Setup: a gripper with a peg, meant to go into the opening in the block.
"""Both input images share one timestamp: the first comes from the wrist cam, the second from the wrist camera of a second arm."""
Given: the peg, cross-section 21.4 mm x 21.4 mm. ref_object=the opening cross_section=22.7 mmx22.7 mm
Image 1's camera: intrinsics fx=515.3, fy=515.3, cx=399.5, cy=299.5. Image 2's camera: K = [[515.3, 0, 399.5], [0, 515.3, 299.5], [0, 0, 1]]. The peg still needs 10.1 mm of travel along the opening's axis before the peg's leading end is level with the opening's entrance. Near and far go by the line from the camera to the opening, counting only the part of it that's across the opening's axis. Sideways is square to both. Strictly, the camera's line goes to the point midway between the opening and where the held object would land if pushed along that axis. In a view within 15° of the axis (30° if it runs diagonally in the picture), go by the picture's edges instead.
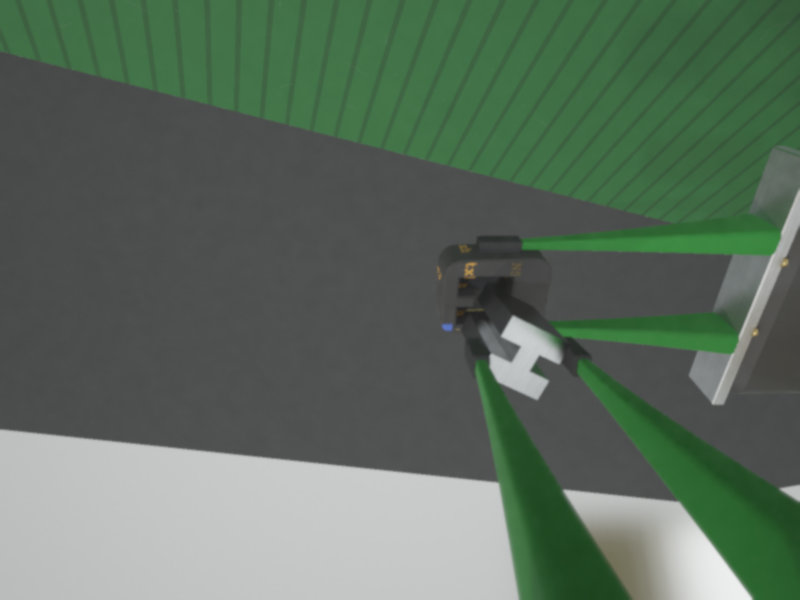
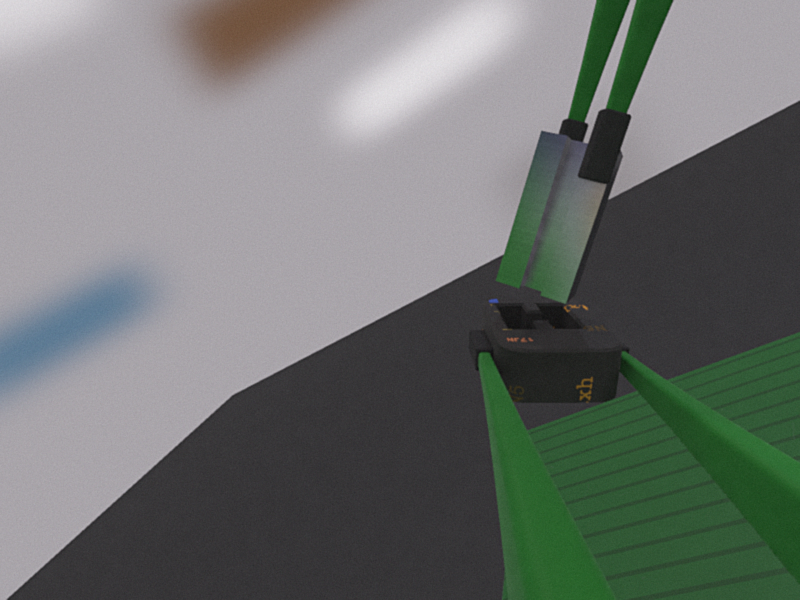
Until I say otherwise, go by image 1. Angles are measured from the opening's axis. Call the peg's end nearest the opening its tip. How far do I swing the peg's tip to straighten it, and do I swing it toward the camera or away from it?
14.6°, toward the camera
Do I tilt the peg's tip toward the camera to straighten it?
Yes.
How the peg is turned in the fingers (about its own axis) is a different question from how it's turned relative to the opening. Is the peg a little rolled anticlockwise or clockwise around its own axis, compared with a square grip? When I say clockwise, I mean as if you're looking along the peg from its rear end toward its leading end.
clockwise
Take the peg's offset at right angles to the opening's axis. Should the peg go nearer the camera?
Yes
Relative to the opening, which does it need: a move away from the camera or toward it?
toward
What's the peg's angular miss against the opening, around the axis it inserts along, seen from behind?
26.4 degrees clockwise
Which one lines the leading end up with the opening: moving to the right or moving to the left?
left
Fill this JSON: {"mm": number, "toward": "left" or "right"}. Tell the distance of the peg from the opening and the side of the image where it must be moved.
{"mm": 1.6, "toward": "left"}
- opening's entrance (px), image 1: [484, 302]
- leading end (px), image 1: [496, 317]
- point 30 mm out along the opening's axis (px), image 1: [503, 342]
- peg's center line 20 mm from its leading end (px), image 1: [507, 333]
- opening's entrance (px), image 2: [537, 315]
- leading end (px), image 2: [536, 288]
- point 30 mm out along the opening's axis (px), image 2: [544, 223]
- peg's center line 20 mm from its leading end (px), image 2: [557, 225]
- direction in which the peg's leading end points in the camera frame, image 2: [-0.24, 0.94, 0.25]
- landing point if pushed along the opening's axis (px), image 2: [534, 318]
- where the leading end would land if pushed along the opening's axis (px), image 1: [490, 305]
